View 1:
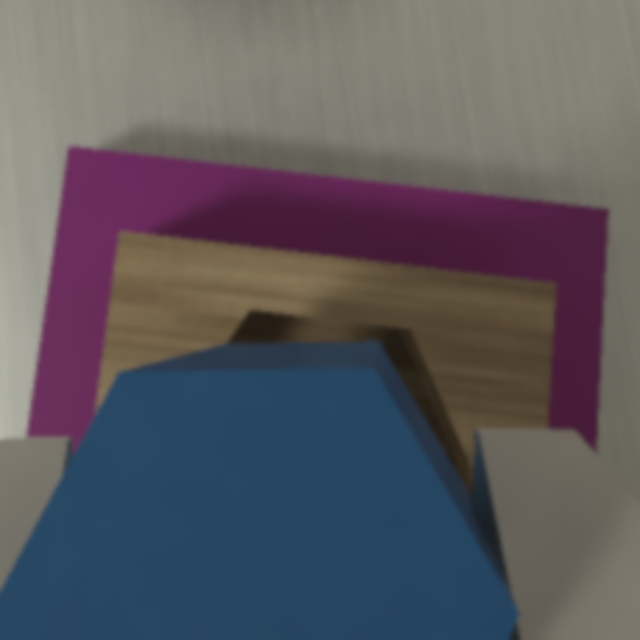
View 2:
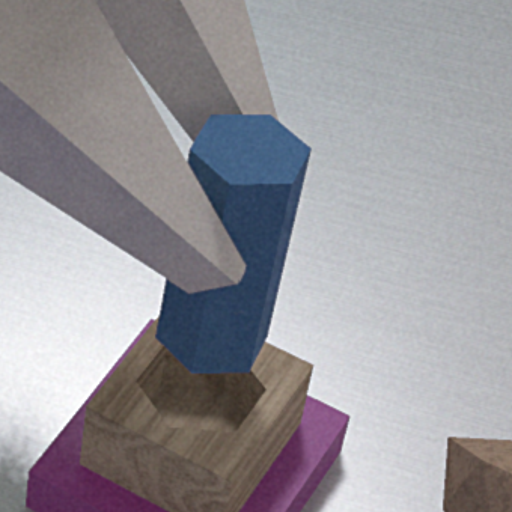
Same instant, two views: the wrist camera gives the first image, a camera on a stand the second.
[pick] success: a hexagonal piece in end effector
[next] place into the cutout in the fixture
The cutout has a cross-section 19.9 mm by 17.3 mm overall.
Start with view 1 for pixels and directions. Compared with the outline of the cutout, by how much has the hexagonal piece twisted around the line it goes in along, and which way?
Anticlockwise, 8°.
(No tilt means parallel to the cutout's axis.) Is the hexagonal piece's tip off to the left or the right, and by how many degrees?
The right, 4°
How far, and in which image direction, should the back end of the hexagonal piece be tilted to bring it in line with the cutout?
4° to the right
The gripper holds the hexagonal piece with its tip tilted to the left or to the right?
The tip is tilted to the right.
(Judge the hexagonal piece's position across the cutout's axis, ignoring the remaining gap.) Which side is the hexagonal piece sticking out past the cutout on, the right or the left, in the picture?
left
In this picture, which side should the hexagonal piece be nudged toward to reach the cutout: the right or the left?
It should be nudged toward the right.
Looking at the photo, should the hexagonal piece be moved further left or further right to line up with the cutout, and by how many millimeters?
Further right, 0.9 mm
